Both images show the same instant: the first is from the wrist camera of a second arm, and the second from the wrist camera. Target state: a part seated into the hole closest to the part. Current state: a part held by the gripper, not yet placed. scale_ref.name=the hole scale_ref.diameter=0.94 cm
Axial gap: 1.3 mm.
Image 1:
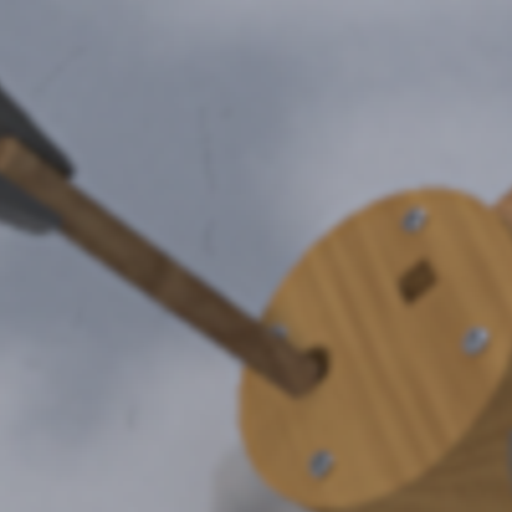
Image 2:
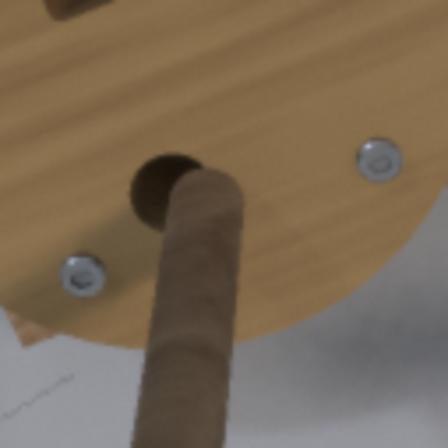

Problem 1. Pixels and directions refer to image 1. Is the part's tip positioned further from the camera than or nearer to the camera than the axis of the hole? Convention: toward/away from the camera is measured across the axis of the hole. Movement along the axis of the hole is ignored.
nearer
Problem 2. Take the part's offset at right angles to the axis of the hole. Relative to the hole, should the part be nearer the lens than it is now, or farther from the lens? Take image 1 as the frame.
Farther
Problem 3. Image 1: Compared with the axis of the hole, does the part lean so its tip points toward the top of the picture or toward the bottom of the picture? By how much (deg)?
down, 1 degree
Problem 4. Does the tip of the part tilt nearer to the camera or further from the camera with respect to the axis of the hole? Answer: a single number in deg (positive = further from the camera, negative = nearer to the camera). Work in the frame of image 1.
-1
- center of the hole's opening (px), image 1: [311, 367]
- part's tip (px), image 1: [306, 381]
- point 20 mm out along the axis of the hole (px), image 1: [241, 319]
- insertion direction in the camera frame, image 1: [0.63, 0.52, 0.57]
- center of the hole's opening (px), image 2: [173, 194]
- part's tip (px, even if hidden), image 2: [207, 199]
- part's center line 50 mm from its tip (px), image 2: [180, 427]
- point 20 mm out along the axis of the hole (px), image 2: [166, 273]
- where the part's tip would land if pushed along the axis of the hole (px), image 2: [207, 194]
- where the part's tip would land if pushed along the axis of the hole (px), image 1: [310, 384]
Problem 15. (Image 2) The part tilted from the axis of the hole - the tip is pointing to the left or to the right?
right
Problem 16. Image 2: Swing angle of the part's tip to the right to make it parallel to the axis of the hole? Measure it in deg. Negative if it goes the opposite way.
-2
